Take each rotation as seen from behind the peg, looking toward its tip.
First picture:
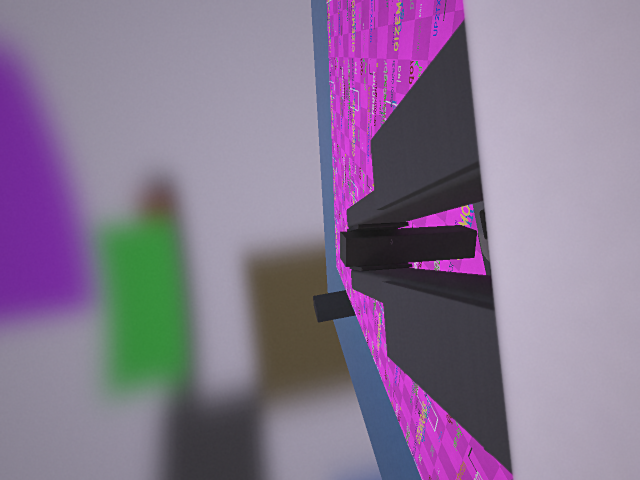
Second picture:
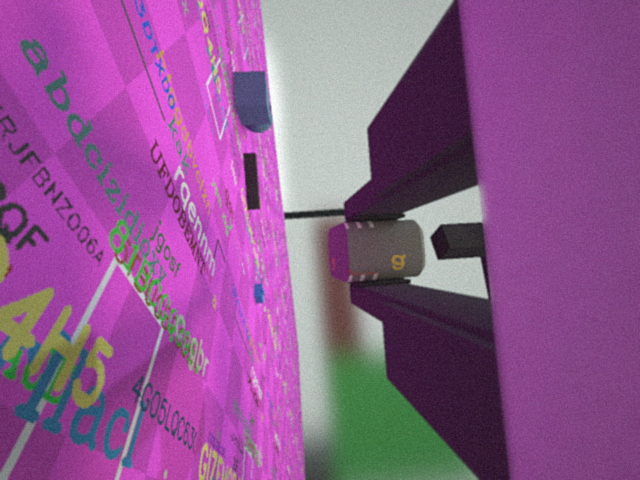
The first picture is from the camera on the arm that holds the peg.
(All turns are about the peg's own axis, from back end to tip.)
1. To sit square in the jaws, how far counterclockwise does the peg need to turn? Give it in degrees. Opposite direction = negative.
+18

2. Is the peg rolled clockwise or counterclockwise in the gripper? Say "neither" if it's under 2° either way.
Clockwise

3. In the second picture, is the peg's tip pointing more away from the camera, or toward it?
Toward
